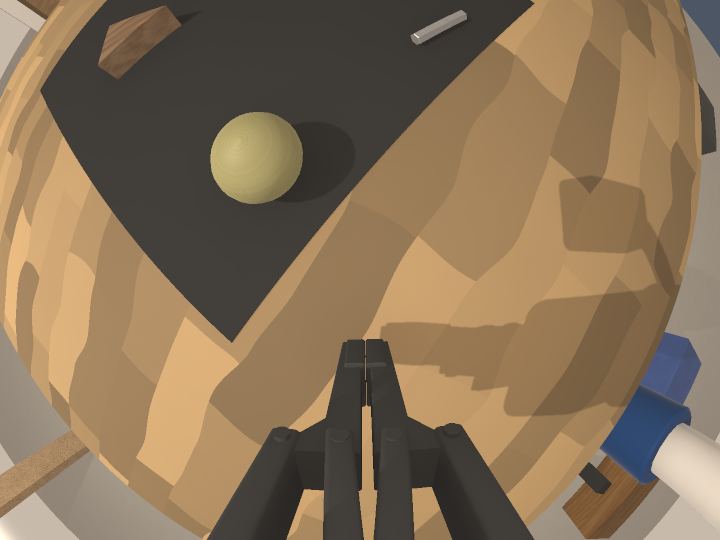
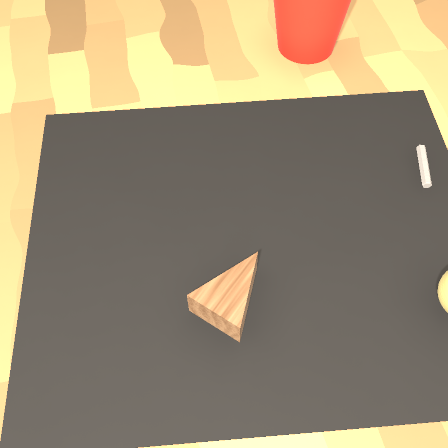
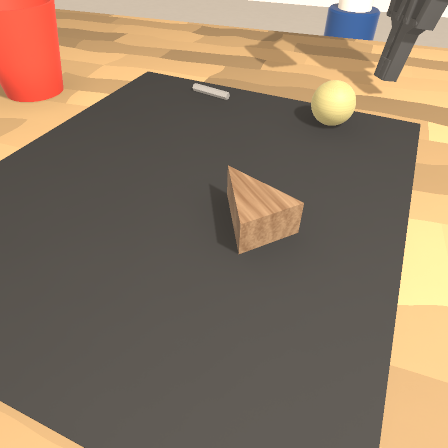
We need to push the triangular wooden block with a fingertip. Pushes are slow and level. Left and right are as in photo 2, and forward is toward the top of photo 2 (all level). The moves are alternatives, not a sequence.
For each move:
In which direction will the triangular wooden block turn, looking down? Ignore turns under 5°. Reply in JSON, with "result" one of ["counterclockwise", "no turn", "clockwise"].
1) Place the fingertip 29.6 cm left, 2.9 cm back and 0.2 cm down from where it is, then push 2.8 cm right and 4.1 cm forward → {"result": "counterclockwise"}
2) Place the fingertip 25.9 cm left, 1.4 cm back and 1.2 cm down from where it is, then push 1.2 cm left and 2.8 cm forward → {"result": "clockwise"}
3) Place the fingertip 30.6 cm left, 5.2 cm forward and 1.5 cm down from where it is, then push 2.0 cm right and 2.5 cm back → {"result": "counterclockwise"}
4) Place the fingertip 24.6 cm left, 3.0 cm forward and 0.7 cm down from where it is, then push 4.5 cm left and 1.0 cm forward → {"result": "counterclockwise"}
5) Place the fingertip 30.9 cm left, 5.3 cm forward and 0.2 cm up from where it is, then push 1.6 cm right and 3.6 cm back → {"result": "counterclockwise"}
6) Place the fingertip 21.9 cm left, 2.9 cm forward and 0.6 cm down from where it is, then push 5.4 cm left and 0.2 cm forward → {"result": "no turn"}
